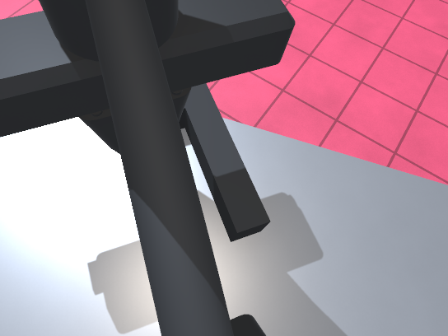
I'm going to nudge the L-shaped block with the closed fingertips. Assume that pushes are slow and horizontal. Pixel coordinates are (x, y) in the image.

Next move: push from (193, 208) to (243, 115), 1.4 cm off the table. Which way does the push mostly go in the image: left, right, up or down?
up

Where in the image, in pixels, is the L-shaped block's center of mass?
(196, 143)

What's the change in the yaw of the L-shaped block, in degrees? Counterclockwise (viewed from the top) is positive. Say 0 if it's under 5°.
56
